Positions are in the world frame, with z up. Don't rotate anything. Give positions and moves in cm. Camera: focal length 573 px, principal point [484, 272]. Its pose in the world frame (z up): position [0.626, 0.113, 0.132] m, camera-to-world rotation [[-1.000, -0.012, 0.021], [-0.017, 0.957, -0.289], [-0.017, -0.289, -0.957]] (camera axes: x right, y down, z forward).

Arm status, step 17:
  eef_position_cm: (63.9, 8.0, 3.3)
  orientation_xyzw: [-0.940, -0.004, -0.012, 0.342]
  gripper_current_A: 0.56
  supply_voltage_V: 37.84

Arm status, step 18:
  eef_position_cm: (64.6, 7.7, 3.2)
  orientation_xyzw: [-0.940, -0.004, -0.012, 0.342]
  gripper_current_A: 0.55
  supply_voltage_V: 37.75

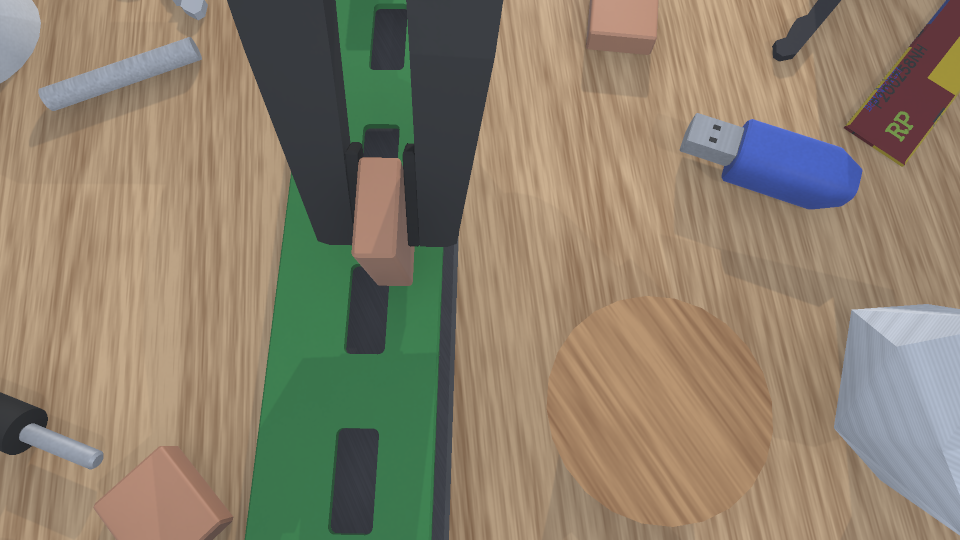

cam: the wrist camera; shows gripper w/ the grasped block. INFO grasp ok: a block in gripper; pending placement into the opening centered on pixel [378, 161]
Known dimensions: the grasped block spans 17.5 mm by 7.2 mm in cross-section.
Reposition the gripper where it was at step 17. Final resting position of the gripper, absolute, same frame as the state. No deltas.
(63.9, 8.0, 3.3)
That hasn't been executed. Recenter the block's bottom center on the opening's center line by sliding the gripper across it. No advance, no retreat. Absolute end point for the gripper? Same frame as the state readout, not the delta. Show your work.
Now at (64.6, 7.7, 3.2)
Move by (0.6, -2.0, 0.0)
x: 64.6 + 0.6 = 65.2
y: 7.7 - 2.0 = 5.7
z: 3.2 + 0.0 = 3.2
So: (65.2, 5.7, 3.2)
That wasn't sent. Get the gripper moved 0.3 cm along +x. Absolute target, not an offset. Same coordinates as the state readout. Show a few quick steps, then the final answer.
Now at (64.6, 7.7, 3.2)
Move by (0.3, 0.0, 0.0)
x: 64.6 + 0.3 = 64.9
y: 7.7 + 0.0 = 7.7
z: 3.2 + 0.0 = 3.2
So: (64.9, 7.7, 3.2)
